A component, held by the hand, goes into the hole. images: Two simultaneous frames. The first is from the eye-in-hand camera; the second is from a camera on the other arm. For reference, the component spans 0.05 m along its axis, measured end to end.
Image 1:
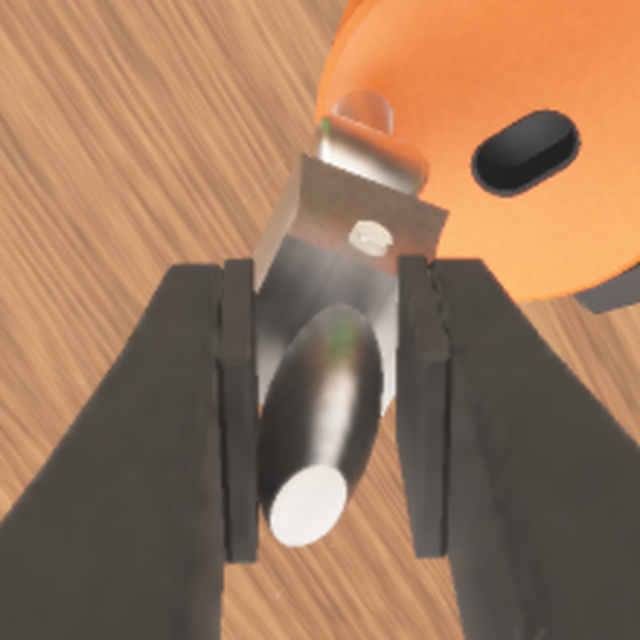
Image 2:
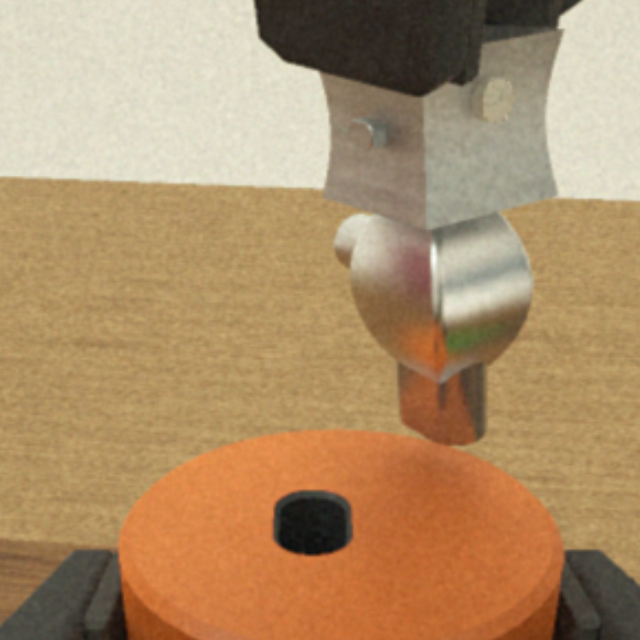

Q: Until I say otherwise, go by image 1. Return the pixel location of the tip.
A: (353, 133)

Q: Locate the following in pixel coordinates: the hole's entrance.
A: (525, 154)

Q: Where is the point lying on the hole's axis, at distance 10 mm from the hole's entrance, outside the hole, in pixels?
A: (524, 201)

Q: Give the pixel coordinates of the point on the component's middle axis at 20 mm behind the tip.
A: (339, 250)

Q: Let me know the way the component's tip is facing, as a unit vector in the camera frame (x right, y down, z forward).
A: [0.08, -0.57, 0.82]

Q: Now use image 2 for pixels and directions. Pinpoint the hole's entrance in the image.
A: (312, 521)

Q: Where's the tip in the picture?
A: (442, 425)

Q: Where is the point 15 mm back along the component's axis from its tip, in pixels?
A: (437, 266)

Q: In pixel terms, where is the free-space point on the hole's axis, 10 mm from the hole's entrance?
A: (312, 414)

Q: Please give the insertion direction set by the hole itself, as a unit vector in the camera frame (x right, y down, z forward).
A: [0.00, 0.84, 0.54]

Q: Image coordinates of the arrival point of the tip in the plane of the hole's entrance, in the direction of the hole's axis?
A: (439, 461)

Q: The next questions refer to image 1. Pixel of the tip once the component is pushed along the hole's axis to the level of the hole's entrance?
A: (358, 117)

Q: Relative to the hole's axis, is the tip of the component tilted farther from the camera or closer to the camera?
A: Closer

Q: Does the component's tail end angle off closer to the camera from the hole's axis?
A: No

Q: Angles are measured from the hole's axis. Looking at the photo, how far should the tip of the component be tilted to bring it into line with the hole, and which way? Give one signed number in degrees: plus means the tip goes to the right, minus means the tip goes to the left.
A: 3°

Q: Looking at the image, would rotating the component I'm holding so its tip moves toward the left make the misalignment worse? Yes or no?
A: Yes

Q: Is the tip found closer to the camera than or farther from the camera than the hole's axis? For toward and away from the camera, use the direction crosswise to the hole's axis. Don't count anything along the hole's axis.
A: Closer

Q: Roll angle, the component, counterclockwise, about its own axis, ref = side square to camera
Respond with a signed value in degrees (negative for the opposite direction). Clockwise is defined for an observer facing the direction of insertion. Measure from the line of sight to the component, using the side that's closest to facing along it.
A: -17

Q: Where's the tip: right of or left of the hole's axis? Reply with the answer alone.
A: Left

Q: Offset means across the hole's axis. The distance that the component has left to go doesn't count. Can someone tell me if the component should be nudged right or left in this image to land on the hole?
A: It should be nudged right.

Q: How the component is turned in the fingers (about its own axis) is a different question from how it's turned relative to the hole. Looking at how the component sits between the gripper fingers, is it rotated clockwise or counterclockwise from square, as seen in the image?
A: Clockwise

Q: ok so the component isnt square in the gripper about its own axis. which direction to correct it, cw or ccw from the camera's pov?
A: ccw

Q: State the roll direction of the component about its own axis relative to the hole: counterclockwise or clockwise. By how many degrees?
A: 30° counterclockwise

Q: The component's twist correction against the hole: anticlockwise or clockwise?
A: The twist correction is clockwise.
